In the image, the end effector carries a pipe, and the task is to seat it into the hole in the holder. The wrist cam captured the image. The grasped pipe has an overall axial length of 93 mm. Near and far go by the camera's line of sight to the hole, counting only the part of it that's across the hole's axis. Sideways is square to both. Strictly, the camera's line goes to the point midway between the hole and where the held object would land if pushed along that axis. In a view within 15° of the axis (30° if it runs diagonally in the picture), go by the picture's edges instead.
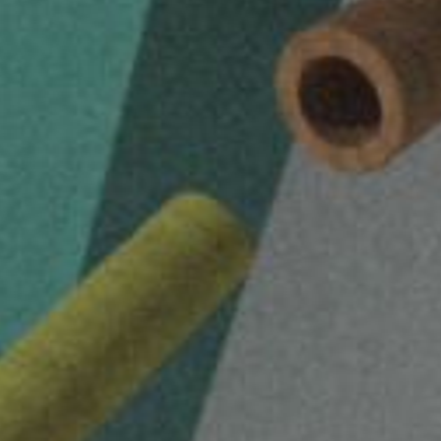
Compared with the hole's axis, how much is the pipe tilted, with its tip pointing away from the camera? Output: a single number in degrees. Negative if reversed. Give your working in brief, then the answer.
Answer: Tip at [209, 237]
20 mm back along its center line: [71, 371]
If it were straight, that would be at [71, 334]
The difference has a component of 26.6 px away from the camera
At about 9.28 px/mm, that's 26.6 / 9.28 = 2.9 mm
Its tail end leans asin(2.9 / 20) = 8° that way, so its tip points toward the camera
Answer: -8
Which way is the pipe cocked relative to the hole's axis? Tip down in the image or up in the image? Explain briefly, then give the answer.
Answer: Tip at [209, 237]
20 mm back along its center line: [71, 371]
If it were straight, that would be at [71, 334]
The difference has a component of 31.3 px down in the image
At about 13.99 px/mm, that's 31.3 / 13.99 = 2.2 mm
Its tail end leans asin(2.2 / 20) = 6° that way, so its tip points up in the image
Answer: up
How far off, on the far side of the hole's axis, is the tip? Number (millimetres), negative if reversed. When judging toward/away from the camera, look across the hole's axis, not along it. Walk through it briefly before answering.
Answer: Tip at [209, 237], hole at [339, 103]
Gap along the axis ≈ 24.7 mm
Pushed straight in, it lands at [343, 143]
Its miss has a component of 19.3 px away from the camera
Scale that way ≈ 8.58 px/mm
Offset = 19.3 / 8.58 = 2.2 mm
Answer: 2.2
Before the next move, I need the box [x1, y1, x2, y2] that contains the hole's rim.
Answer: [296, 55, 381, 149]
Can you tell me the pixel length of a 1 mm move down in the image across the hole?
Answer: 11.4
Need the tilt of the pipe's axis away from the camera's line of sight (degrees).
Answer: 49 degrees
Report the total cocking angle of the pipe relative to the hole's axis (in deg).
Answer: 10 degrees
